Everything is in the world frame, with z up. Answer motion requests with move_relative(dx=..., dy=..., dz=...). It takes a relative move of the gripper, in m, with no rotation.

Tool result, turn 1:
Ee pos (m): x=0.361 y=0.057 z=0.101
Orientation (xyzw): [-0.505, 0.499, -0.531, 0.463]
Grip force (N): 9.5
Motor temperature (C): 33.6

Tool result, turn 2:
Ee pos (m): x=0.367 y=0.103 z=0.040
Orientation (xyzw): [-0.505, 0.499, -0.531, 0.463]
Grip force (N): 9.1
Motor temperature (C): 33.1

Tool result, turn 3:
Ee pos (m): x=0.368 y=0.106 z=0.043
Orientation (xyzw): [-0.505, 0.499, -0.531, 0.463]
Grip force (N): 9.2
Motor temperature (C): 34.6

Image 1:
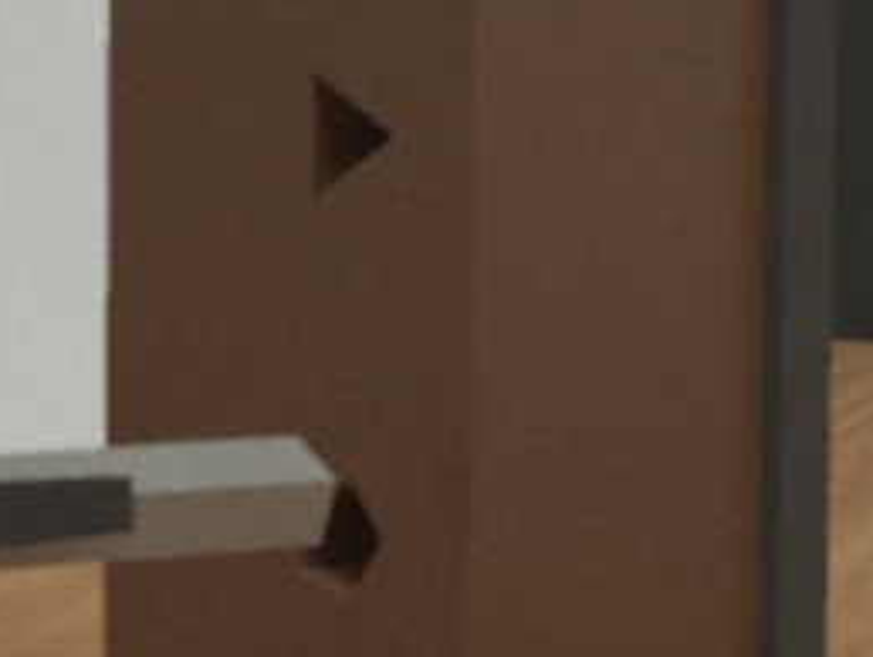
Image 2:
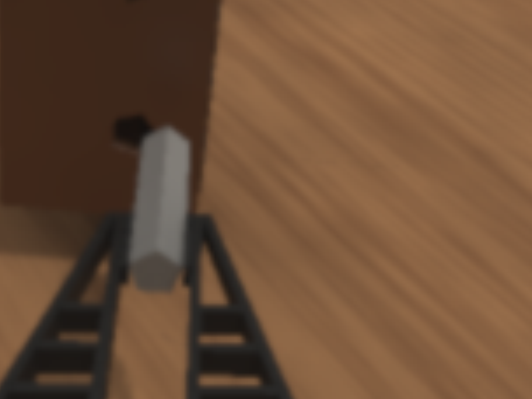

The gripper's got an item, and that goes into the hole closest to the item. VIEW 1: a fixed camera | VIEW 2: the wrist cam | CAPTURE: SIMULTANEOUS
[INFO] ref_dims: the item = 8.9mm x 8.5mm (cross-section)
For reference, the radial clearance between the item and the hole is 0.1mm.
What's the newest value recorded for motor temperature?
34.6 C
